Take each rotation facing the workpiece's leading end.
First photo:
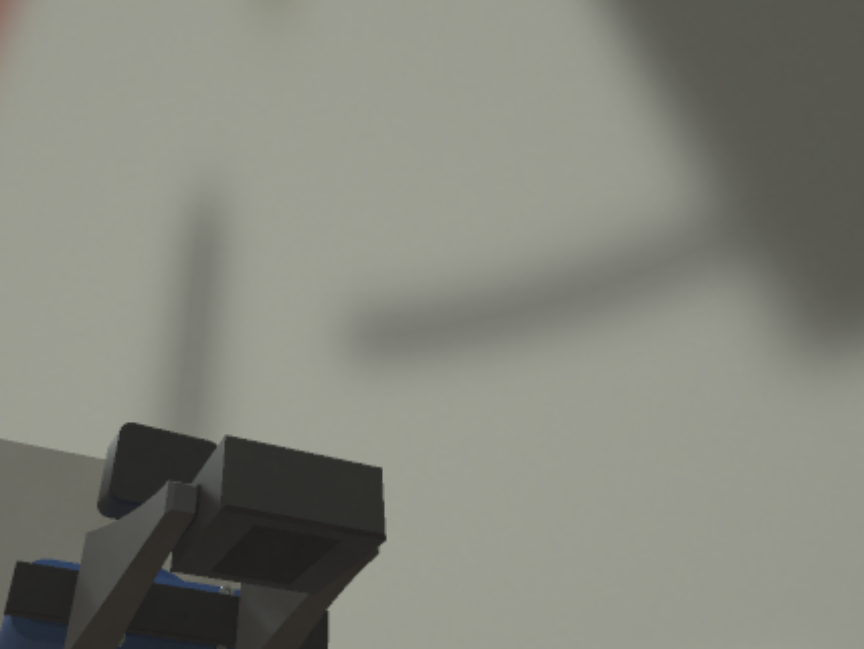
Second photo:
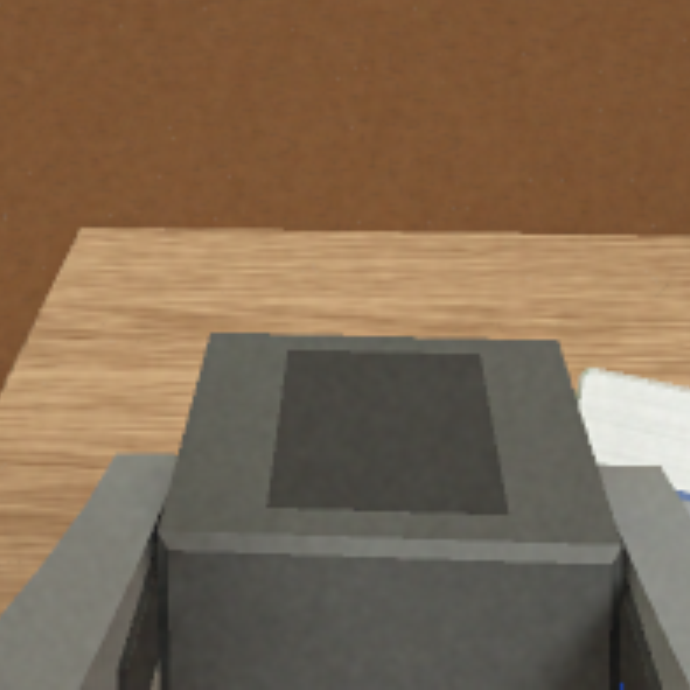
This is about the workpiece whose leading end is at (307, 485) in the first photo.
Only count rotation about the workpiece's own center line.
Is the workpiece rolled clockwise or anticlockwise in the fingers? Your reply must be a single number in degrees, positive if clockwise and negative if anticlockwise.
-1
